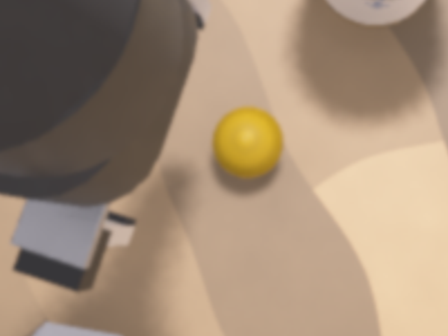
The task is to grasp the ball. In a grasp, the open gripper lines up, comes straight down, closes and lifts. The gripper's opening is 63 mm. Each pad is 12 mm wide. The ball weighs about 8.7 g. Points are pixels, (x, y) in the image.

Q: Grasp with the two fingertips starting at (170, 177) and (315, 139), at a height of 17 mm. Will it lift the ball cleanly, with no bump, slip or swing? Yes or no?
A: Yes
